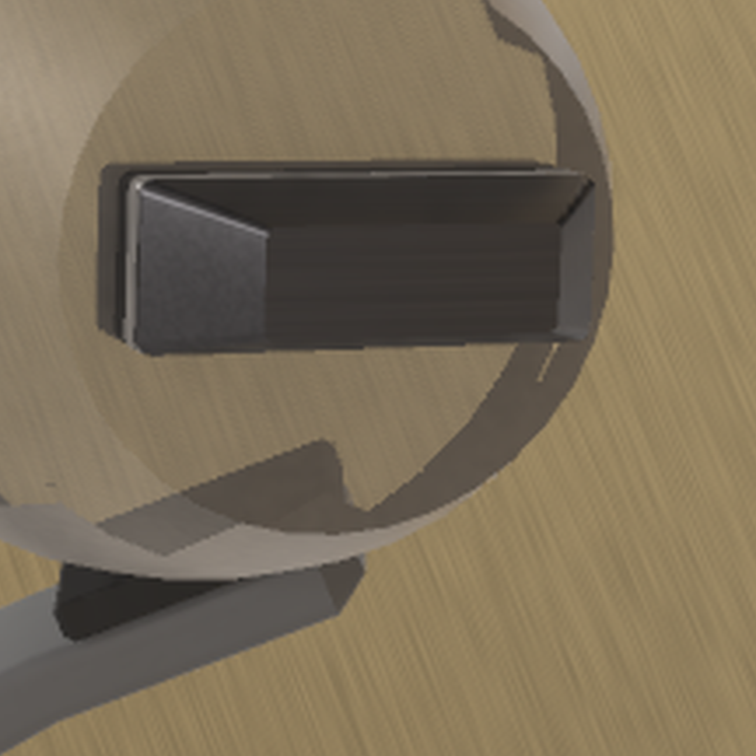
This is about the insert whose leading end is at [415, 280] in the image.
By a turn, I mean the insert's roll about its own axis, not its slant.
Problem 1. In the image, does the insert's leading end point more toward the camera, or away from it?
toward
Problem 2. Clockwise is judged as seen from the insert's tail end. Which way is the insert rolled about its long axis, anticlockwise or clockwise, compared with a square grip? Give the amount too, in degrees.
24° anticlockwise
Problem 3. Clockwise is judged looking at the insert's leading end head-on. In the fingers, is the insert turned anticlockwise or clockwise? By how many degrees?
24° clockwise
